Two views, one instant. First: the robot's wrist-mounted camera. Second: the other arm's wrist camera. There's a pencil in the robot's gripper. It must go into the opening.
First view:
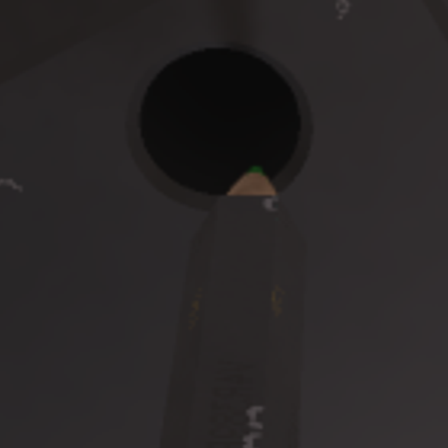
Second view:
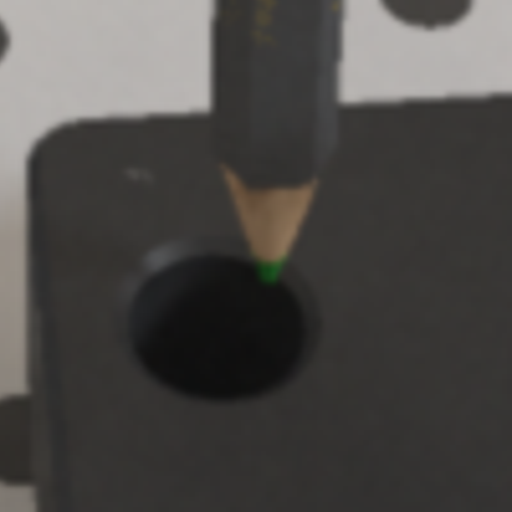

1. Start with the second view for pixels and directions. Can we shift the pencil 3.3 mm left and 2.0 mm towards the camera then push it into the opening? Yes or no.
No. Swing the pencil's tail end 3 degrees right, pivoting on its leading end. Then make that move, and slide it straight in.
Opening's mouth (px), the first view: (219, 127)
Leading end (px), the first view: (255, 171)
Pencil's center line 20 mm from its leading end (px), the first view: (245, 280)
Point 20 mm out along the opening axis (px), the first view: (201, 245)
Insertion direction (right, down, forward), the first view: [0.00, -0.35, 0.94]
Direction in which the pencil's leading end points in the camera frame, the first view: [-0.01, -0.30, 0.96]
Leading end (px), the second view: (268, 277)
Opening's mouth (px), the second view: (217, 317)
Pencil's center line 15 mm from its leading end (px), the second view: (274, 132)
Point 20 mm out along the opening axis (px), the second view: (234, 132)
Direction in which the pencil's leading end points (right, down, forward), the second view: [0.06, 0.67, 0.74]
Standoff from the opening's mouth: 2.5 mm
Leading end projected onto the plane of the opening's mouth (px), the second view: (266, 298)
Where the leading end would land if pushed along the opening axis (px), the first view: (257, 157)
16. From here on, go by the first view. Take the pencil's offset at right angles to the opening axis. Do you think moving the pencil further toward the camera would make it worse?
No
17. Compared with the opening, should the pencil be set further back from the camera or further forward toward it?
Further forward
